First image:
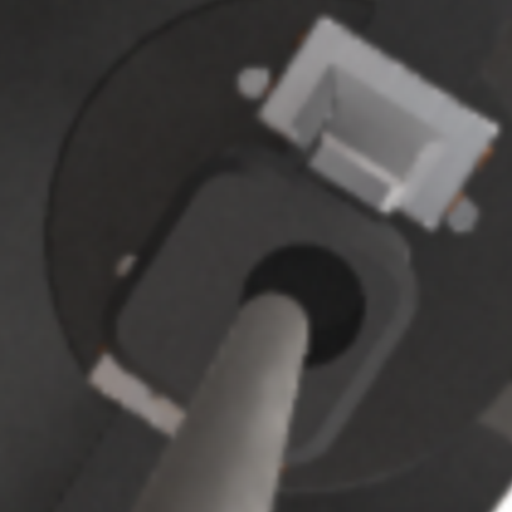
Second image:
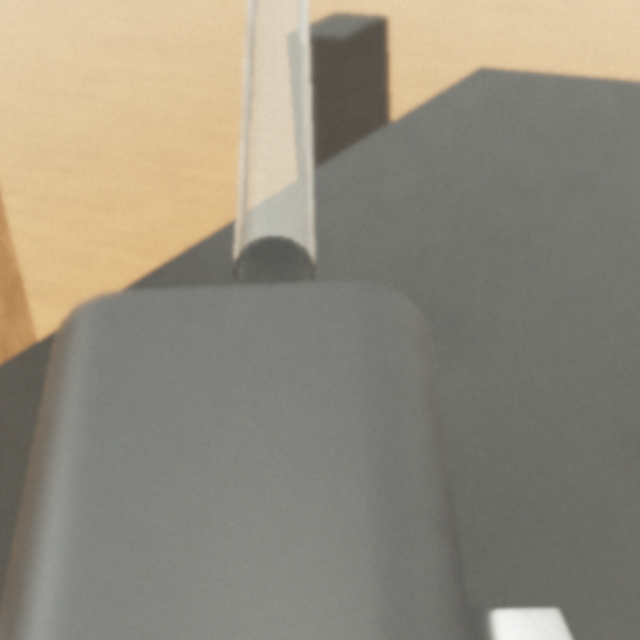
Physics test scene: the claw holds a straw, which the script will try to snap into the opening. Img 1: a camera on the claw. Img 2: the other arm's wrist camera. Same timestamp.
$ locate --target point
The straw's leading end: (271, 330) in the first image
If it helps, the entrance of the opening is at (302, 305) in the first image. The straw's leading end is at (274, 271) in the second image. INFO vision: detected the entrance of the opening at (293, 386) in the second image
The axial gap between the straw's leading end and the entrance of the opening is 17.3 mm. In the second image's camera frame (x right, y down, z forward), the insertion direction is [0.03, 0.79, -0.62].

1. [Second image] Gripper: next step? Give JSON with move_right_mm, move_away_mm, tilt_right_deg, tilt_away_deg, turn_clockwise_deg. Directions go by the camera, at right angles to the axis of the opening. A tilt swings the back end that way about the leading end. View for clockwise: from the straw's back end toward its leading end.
{"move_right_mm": 1.5, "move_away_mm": -1.9, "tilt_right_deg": 0, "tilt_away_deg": 0, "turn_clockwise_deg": 0}
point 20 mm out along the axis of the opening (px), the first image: (295, 330)
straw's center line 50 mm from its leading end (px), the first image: (238, 417)
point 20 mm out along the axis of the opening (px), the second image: (291, 233)
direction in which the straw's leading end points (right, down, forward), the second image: [0.03, 0.79, -0.62]
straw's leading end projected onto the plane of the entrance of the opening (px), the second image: (274, 406)
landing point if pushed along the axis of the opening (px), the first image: (279, 309)
